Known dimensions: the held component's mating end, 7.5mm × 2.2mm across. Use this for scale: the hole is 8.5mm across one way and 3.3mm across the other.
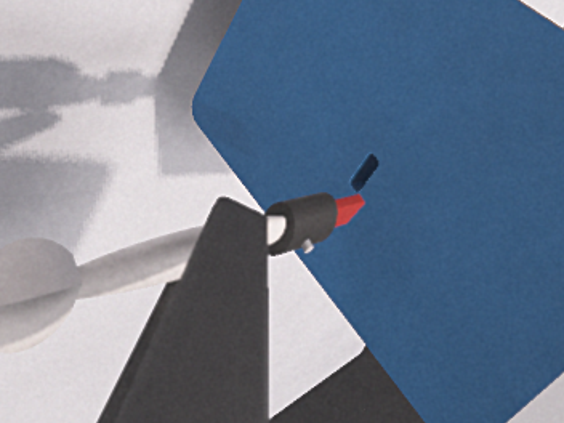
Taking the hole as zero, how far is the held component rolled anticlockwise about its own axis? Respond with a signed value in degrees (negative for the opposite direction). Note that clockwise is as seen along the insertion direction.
-10
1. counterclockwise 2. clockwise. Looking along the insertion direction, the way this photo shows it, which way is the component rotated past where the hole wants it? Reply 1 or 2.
2
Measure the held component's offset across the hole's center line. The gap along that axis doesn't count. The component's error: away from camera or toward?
Toward the camera.
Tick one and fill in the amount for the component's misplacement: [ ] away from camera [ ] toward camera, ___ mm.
Toward camera, 0.7 mm
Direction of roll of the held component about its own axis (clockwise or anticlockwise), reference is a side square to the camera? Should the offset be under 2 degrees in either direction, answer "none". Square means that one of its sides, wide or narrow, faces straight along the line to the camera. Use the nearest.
anticlockwise
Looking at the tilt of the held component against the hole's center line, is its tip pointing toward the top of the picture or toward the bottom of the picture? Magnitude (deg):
5 degrees up
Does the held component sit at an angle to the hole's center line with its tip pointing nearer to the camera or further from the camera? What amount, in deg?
10 degrees nearer
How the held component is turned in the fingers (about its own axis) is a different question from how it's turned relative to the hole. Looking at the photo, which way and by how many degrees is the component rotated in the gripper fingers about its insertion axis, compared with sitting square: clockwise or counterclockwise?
clockwise, 9°
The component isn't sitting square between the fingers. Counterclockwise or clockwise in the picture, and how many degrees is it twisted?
Clockwise, 9°
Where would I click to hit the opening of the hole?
(363, 173)
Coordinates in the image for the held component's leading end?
(352, 208)
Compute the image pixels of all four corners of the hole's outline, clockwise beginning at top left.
(369, 151), (380, 162), (357, 193), (347, 183)
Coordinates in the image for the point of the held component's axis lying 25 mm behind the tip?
(241, 238)
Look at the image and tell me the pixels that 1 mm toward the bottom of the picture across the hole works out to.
4.9
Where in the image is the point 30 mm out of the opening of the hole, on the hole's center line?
(255, 180)
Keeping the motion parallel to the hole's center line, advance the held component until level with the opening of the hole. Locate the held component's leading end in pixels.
(370, 205)
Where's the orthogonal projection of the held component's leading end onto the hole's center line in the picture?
(345, 174)
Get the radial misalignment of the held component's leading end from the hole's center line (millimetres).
6.8
